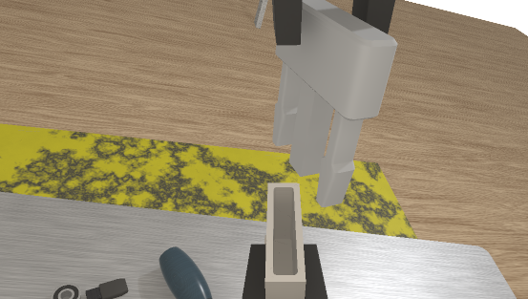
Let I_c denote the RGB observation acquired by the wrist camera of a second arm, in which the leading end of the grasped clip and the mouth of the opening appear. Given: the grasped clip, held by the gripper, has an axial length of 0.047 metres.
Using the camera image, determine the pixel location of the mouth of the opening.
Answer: (284, 225)
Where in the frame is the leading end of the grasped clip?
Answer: (304, 168)
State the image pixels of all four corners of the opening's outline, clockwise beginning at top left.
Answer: (273, 187), (293, 187), (297, 275), (272, 275)
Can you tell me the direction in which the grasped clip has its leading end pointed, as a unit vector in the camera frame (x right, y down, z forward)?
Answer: [-0.12, 0.86, 0.50]
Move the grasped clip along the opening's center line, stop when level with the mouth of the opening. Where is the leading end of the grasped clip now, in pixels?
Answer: (300, 226)
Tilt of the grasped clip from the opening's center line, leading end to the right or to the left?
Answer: Left
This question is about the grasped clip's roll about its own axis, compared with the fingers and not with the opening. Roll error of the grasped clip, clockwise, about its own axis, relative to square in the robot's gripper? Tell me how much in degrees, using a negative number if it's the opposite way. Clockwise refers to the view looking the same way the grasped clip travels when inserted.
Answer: -21
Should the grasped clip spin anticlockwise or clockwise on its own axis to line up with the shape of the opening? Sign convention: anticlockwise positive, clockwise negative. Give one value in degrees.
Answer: -24
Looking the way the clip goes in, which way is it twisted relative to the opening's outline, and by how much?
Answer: Counterclockwise, 24°
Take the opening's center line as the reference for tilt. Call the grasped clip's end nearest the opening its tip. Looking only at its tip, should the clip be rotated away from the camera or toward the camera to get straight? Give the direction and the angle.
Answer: Away from the camera, 4°
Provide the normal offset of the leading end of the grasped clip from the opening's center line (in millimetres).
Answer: 5.5
